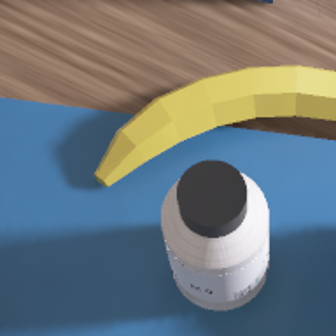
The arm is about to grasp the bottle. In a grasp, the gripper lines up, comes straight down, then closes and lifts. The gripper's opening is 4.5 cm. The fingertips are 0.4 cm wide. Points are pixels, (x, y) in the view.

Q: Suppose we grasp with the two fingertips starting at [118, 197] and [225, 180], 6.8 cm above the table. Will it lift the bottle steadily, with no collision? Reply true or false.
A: false
